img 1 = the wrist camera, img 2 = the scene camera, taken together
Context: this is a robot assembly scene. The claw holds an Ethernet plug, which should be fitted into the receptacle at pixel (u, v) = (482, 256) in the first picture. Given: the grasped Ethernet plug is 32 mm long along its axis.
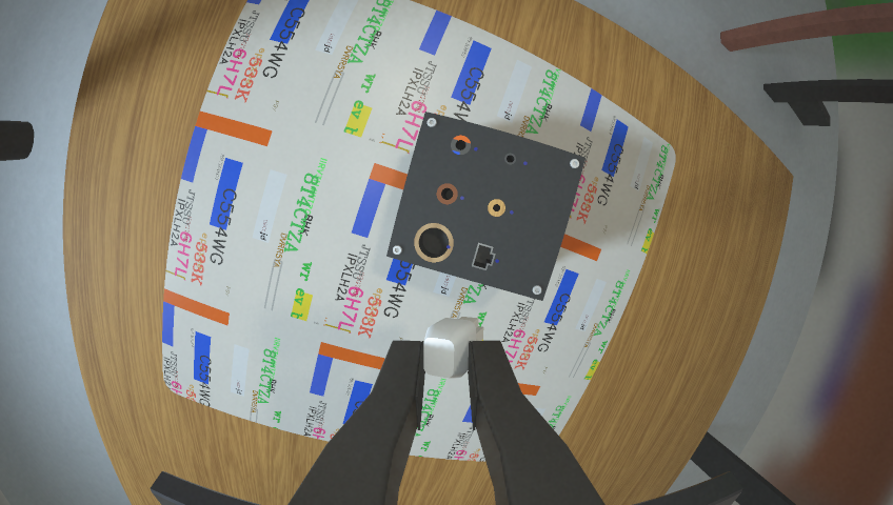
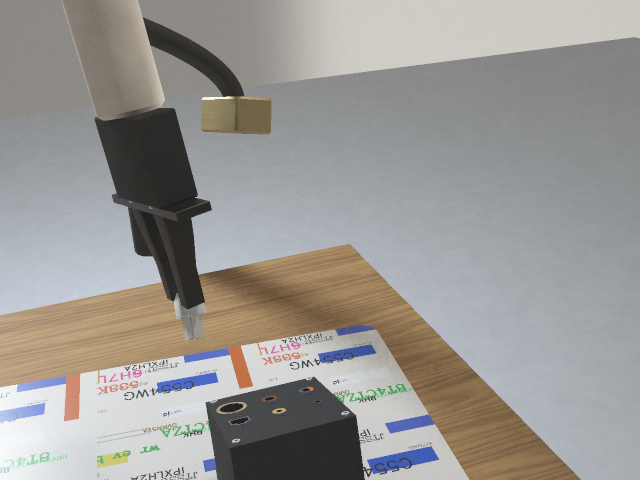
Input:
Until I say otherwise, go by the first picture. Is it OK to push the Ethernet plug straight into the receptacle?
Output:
No. Swing the Ethernet plug's rear end 16° right and 5° down in the image, pivoting on its leading end. Turn it 15° clockwise, as seen from its rear end. Move the Ethernet plug 5.3 mm right and 19.6 mm up in the image. Then guide it straight in.
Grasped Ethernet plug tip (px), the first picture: (470, 331)
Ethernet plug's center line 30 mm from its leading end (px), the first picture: (441, 355)
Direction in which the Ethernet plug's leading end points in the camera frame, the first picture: [0.36, -0.04, 0.93]
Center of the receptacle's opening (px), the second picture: (239, 420)
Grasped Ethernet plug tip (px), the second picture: (195, 339)
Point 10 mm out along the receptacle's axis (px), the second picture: (237, 406)
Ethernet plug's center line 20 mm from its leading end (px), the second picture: (189, 309)
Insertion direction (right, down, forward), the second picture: [0.13, 0.98, 0.15]
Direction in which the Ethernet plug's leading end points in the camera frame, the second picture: [0.20, 0.97, -0.14]
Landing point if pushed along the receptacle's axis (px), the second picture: (210, 428)
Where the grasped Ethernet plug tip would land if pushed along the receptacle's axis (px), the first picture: (472, 291)
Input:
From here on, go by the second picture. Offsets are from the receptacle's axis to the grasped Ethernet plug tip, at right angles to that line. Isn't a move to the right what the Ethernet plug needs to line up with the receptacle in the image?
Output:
Yes
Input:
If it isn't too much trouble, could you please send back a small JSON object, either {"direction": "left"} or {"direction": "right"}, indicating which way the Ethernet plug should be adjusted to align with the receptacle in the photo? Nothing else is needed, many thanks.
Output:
{"direction": "right"}
